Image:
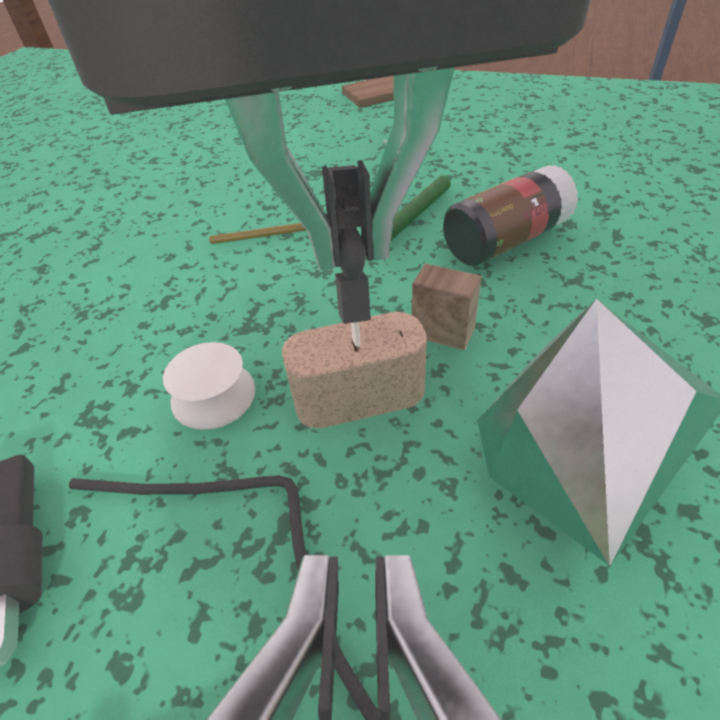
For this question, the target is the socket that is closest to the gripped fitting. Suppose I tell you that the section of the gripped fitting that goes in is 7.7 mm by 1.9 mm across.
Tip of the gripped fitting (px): (356, 342)
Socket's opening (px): (355, 343)
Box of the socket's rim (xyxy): [350, 336, 359, 351]
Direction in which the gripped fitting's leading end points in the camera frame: [0.06, 0.90, 0.44]
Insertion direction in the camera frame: [0.06, 0.69, 0.72]
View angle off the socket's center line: 45.5°
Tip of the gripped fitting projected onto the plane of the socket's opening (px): (357, 348)
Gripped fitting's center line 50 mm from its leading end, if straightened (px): (344, 224)
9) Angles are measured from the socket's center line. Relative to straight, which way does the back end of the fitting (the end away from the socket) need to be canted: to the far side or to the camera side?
Camera side
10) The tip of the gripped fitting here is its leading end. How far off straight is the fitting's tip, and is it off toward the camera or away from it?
20.1°, toward the camera
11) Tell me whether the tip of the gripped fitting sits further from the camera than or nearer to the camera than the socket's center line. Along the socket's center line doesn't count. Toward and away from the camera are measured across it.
Nearer
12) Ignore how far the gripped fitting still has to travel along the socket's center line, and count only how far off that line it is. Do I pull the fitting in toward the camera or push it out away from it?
Push it out away from the camera, 2.5 mm.
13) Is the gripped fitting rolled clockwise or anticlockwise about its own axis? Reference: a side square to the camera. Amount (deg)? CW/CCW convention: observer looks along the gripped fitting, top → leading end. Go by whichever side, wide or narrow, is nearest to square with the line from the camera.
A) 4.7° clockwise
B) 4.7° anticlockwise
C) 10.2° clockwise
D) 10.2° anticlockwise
D
